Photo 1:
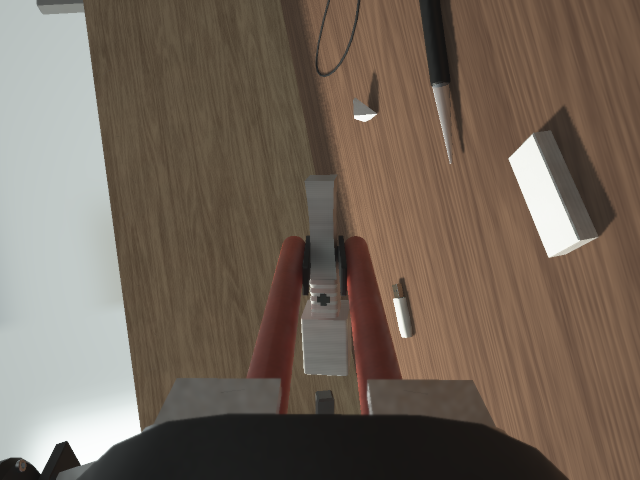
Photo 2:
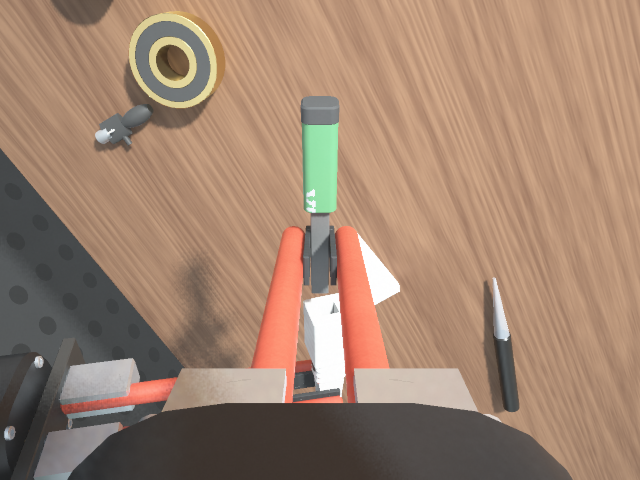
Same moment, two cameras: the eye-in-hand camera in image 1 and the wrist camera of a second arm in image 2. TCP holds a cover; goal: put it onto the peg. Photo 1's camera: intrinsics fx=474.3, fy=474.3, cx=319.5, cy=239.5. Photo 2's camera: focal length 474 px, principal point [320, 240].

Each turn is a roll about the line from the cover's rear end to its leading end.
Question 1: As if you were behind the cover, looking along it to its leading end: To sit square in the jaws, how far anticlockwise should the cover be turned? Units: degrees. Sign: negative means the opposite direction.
7.5
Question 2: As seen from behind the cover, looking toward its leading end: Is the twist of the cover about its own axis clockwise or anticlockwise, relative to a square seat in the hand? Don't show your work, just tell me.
Clockwise
